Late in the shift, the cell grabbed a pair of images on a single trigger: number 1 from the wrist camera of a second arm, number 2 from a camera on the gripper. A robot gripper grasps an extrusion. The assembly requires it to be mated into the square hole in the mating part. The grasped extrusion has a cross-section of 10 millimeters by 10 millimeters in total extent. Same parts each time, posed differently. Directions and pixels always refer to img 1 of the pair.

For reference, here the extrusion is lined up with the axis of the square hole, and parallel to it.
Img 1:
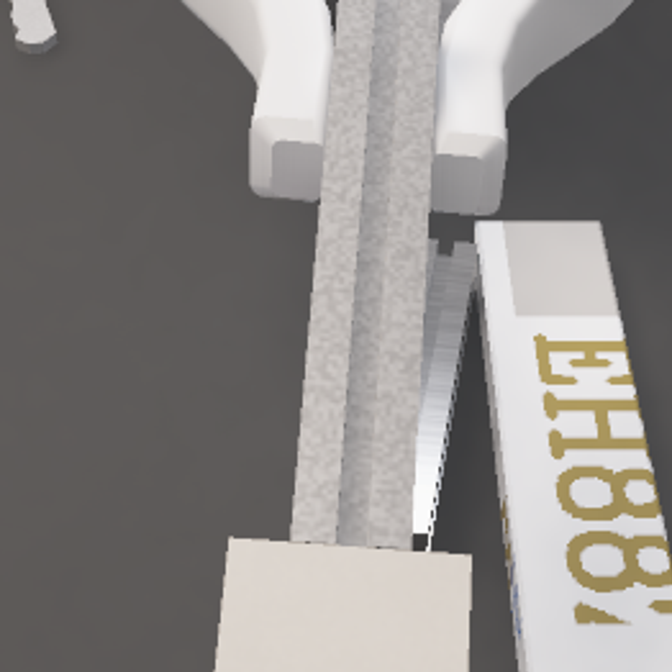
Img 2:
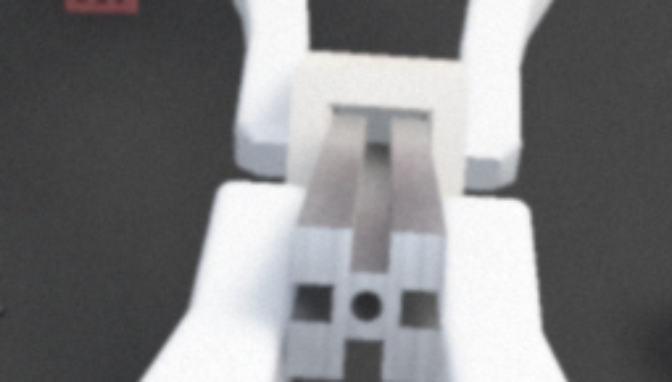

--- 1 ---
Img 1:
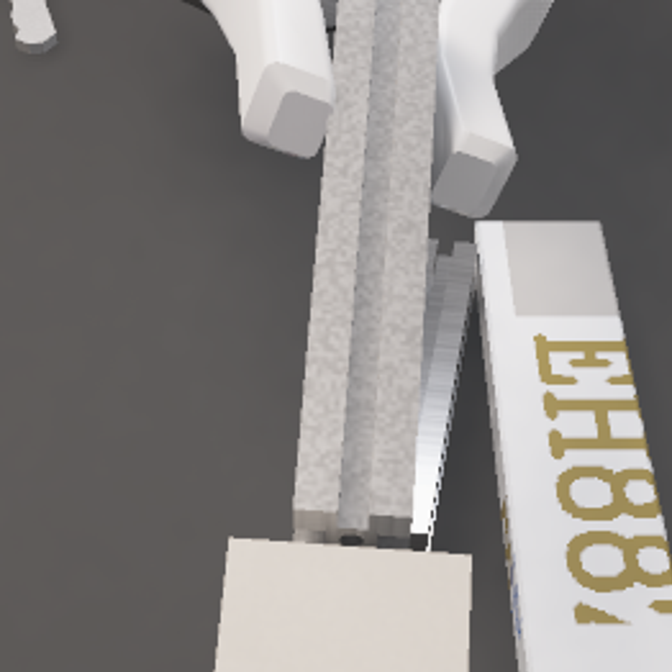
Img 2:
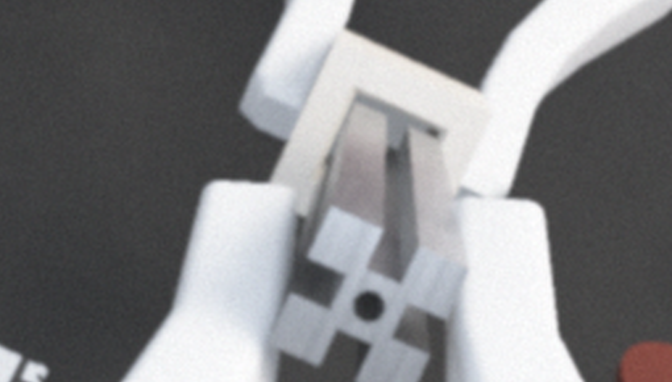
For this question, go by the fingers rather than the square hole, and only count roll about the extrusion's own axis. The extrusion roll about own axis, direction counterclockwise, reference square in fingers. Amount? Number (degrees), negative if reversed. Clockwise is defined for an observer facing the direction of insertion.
-21
